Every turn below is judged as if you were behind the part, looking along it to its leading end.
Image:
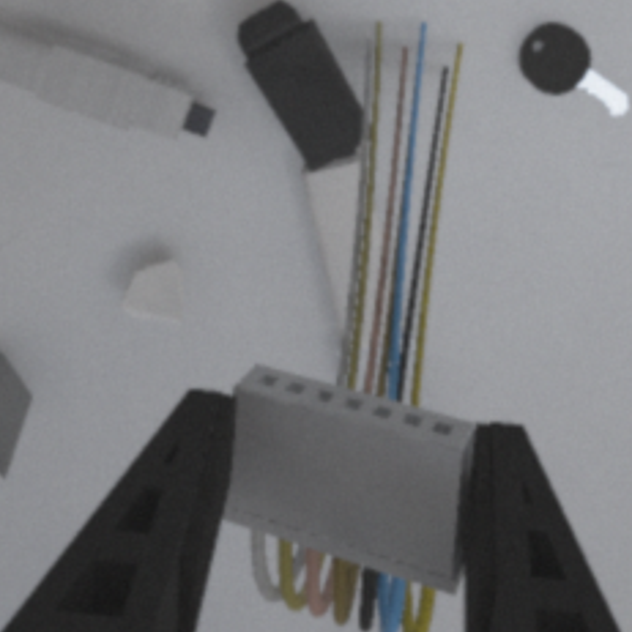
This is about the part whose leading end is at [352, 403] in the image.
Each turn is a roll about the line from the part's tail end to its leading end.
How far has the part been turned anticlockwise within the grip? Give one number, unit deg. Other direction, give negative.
18.0
